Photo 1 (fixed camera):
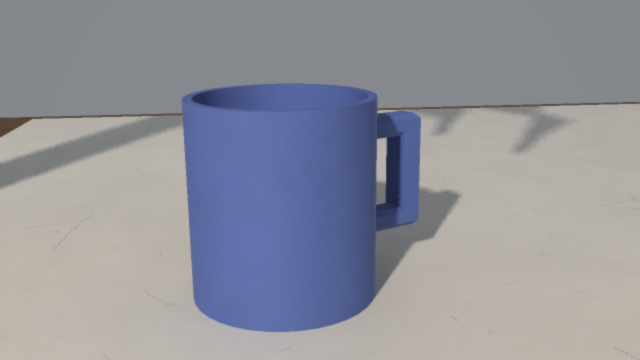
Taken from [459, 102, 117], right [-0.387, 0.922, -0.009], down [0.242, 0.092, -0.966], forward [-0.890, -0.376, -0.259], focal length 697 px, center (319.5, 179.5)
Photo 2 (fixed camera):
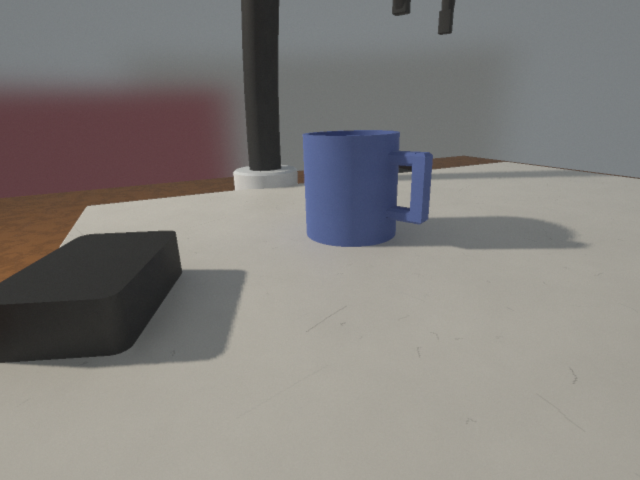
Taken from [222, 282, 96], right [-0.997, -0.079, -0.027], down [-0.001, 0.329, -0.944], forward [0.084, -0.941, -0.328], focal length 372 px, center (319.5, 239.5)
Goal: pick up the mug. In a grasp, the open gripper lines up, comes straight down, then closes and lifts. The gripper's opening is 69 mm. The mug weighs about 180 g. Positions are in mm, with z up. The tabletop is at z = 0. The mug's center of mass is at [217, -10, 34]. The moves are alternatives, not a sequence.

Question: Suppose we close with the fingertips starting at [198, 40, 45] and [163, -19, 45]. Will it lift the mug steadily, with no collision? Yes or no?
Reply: Yes

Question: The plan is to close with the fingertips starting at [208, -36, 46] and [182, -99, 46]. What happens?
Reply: It's held firmly, and lifts cleanly.

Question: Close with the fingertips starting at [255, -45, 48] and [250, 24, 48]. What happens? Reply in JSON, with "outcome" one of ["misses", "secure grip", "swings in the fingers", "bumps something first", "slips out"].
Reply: {"outcome": "slips out"}

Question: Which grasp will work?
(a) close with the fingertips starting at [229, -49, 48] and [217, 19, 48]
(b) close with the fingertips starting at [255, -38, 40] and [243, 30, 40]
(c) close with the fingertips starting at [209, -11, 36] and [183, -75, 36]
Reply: (c)

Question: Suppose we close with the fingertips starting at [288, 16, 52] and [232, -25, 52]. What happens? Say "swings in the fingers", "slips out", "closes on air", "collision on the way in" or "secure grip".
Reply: secure grip

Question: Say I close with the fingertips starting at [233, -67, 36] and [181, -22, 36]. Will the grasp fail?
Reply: Yes

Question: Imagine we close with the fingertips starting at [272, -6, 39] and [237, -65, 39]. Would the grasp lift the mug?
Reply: No

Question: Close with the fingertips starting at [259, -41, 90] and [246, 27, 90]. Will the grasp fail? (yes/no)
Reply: yes

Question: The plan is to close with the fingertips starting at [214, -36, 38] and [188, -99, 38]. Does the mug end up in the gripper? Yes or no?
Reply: Yes

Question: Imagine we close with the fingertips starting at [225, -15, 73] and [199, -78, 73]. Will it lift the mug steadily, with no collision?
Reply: Yes.
